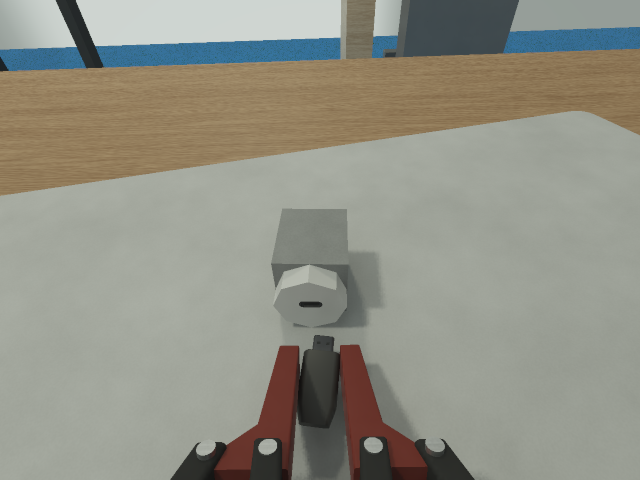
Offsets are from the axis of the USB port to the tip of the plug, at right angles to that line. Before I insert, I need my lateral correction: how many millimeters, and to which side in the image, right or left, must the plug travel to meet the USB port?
6.4 mm, left
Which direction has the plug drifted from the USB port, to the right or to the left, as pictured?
It has drifted to the right.
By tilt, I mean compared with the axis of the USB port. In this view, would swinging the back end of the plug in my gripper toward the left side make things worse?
Yes
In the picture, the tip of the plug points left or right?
right
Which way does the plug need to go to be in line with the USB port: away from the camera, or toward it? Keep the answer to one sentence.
It needs to go toward the camera.
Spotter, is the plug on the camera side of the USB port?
No
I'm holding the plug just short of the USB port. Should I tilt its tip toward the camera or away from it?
Away from the camera.
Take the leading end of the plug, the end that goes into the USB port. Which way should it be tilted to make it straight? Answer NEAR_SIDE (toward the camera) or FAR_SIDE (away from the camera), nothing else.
FAR_SIDE
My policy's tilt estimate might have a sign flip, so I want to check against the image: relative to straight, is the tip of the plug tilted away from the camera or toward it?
The tip is tilted toward the camera.
